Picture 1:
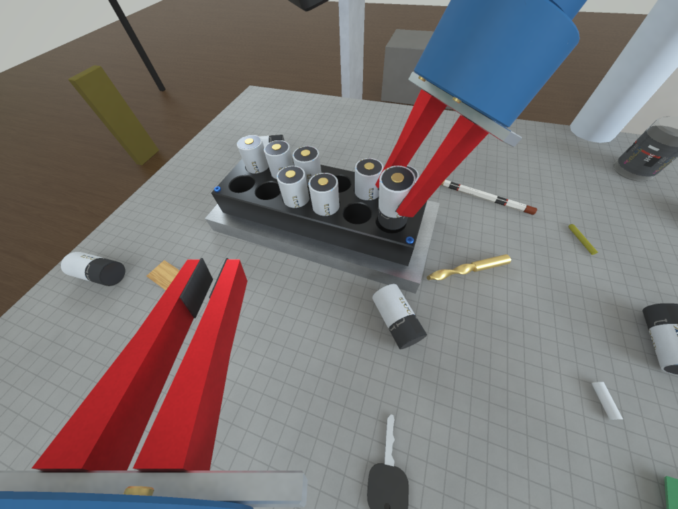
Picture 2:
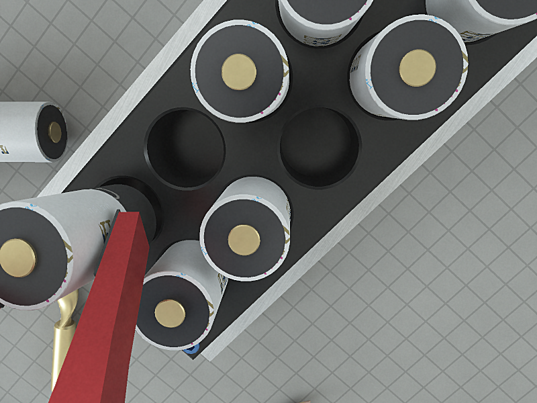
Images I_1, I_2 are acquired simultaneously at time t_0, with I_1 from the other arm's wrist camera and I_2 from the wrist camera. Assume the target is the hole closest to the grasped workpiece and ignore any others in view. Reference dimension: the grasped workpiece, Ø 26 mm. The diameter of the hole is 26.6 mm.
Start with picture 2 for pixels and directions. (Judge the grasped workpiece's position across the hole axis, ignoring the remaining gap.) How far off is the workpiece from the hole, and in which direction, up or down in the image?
1.3 mm down
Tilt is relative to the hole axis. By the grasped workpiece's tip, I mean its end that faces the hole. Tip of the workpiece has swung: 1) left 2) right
2
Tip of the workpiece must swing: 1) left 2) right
1
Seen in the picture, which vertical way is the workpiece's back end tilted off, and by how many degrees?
Up, 6°
